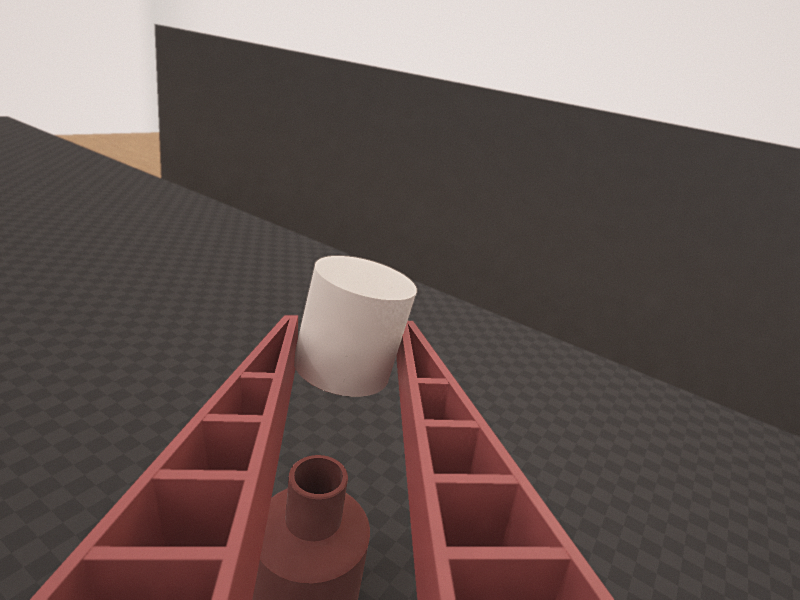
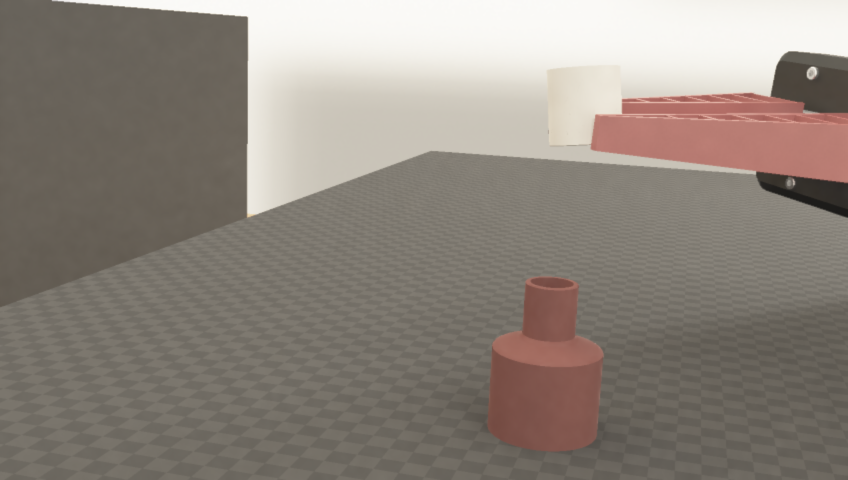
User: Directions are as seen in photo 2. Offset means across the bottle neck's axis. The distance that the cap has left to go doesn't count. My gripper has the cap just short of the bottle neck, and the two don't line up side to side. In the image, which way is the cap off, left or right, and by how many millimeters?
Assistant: Right, 8 mm

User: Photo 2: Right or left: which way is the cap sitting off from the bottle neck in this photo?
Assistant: right

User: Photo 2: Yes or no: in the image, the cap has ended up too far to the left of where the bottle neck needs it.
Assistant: No

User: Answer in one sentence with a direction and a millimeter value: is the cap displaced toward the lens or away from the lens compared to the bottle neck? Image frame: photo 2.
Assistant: It is displaced 7 mm away from the lens.

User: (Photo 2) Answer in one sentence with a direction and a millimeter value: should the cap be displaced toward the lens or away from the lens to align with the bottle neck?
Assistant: It should be displaced 7 mm toward the lens.

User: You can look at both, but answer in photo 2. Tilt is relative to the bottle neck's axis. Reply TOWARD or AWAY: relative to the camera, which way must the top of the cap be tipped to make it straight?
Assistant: TOWARD

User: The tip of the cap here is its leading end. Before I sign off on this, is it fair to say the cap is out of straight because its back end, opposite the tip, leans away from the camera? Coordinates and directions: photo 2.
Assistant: Yes

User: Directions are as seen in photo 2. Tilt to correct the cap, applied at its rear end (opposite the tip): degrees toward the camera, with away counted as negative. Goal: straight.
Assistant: 5°

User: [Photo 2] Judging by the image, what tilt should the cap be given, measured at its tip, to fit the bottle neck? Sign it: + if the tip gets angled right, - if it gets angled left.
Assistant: -6°

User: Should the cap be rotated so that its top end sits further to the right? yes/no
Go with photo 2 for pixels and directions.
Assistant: yes
